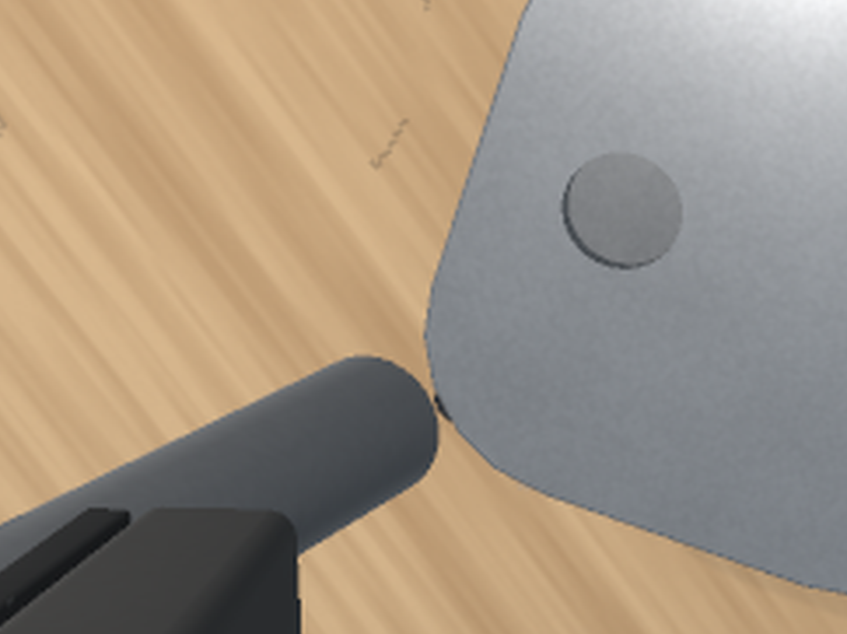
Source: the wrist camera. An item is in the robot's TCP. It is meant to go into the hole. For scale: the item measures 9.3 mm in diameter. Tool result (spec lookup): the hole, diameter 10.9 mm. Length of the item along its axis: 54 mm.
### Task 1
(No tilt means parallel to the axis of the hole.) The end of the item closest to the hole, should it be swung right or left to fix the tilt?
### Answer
It should be swung left.
